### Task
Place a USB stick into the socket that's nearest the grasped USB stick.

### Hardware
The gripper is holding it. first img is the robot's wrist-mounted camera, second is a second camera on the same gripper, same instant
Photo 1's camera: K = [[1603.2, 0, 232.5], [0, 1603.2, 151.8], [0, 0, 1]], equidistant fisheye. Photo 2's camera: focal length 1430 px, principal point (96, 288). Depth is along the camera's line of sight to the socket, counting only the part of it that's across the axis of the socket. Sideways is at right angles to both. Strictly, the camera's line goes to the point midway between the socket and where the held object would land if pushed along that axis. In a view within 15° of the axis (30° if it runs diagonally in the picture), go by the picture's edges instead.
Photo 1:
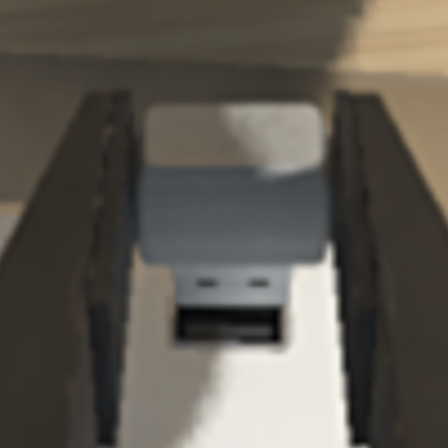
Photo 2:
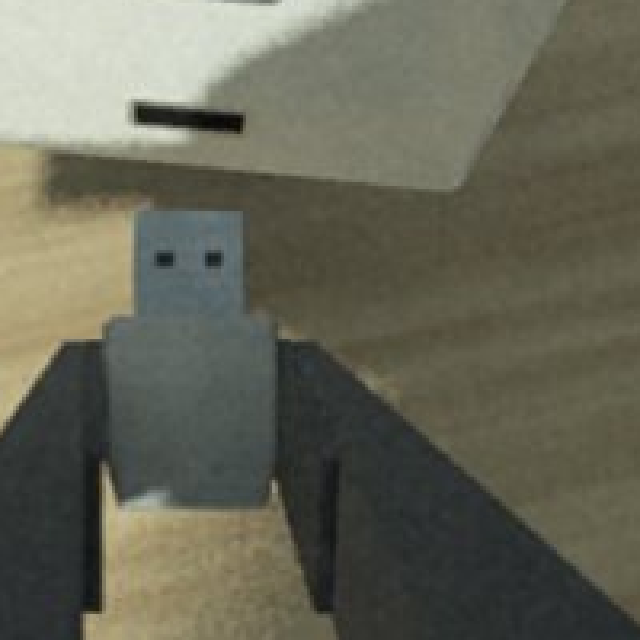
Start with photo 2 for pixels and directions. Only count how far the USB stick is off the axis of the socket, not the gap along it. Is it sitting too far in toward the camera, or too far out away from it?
Too far out away from it

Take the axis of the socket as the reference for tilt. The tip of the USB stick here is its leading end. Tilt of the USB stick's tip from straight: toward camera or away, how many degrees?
Toward, 8.2°

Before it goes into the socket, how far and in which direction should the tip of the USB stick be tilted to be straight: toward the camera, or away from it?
8.2° away from the camera

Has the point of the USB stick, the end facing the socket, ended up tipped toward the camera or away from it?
Toward the camera

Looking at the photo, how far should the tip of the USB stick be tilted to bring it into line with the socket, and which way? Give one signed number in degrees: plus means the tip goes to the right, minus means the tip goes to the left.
6.1°

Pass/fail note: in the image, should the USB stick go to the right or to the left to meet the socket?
To the left

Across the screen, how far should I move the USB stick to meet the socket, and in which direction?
0.8 mm to the left

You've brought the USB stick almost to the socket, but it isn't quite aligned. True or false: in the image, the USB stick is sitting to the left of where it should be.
False
